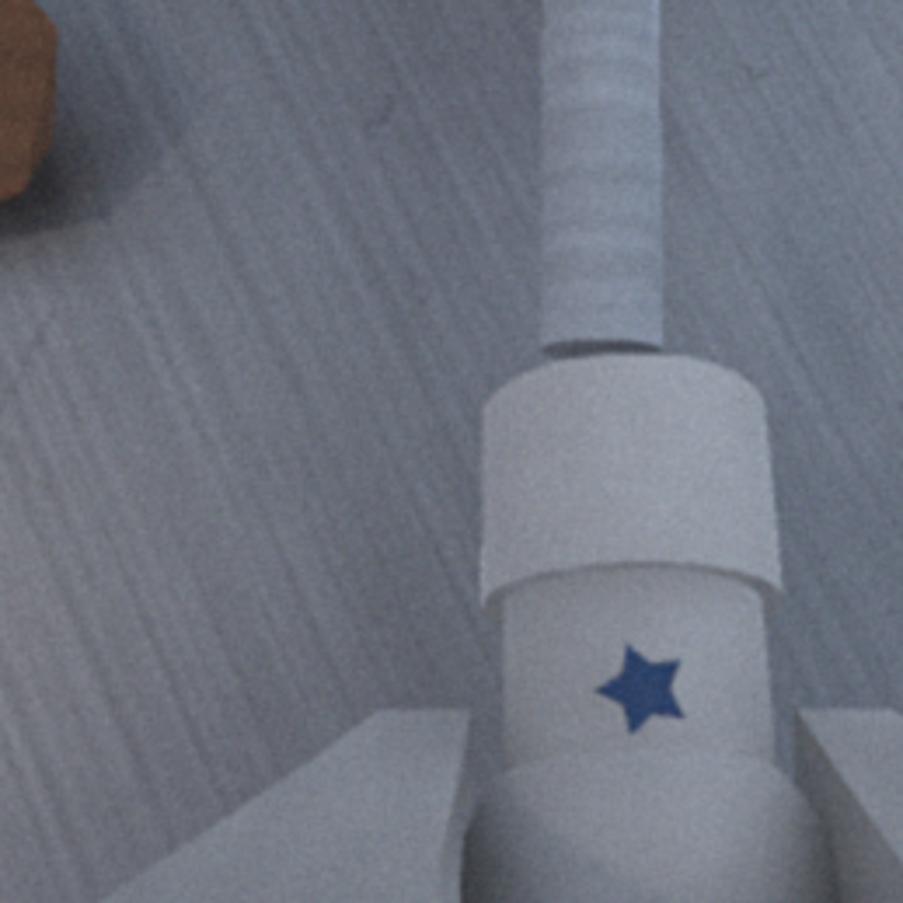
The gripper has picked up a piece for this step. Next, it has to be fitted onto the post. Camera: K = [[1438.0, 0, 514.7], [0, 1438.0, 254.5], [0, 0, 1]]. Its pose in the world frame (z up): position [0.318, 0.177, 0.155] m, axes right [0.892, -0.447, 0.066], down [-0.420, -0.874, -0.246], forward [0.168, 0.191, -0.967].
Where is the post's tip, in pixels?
(601, 350)

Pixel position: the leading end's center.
(622, 411)

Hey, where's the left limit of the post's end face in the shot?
(540, 350)

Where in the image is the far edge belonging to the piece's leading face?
(623, 462)

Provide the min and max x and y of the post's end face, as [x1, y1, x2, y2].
[540, 339, 662, 361]

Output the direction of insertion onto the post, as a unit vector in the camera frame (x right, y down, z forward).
[0.01, -0.97, 0.25]

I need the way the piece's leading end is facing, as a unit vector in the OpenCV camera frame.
[-0.01, -0.87, 0.49]

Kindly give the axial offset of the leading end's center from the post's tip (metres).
0.0044 m

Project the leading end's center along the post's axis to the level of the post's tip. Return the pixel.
(622, 348)

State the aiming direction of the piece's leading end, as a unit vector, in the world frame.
[0.44, 0.86, -0.26]

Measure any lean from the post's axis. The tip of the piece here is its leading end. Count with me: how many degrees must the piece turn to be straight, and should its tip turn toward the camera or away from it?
15 degrees, toward the camera.

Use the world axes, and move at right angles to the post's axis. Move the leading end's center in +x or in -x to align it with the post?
-x

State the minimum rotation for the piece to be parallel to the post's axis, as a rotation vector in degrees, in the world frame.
[13, -7, 0]

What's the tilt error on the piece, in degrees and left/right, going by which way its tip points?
2° left

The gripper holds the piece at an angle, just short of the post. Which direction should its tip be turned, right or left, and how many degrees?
Right, 2 degrees

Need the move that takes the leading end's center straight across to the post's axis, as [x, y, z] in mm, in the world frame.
[-1.2, 0.6, -1.0]
